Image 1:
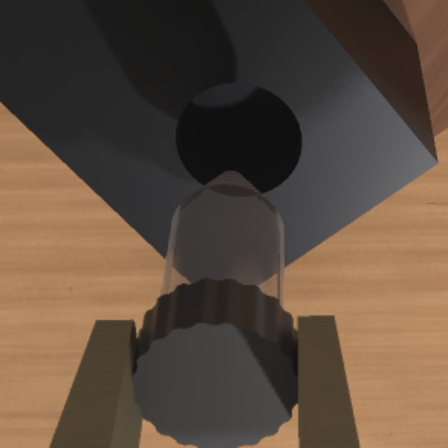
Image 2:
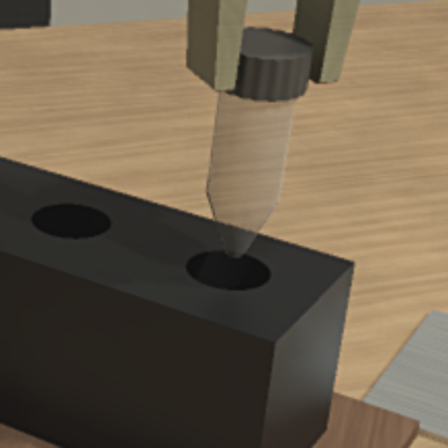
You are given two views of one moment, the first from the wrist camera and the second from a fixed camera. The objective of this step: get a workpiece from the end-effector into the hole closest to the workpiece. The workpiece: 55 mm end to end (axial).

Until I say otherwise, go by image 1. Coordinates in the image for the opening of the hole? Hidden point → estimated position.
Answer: (239, 141)
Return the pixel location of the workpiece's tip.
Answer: (231, 182)
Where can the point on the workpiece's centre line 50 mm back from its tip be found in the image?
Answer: (218, 365)
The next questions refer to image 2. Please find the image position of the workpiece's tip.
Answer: (234, 253)
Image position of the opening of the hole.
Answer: (228, 270)
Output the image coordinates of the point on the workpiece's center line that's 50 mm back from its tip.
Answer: (261, 64)
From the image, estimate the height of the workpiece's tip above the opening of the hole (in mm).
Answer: 7.0 mm
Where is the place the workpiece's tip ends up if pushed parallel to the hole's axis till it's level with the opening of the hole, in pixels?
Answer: (231, 277)
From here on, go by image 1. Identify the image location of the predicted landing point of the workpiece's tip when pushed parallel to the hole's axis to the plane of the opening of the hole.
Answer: (233, 162)
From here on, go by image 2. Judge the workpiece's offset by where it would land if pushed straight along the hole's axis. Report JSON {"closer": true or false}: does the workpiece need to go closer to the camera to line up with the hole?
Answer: {"closer": false}
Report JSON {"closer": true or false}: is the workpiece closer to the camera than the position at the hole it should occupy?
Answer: {"closer": true}
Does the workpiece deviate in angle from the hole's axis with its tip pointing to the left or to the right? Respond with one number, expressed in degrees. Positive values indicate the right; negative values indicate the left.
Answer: -1.1
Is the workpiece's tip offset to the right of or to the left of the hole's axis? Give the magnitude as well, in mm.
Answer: Right, 1.0 mm
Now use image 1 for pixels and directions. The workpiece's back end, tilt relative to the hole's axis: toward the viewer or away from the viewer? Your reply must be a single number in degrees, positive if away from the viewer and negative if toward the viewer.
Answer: 1.0
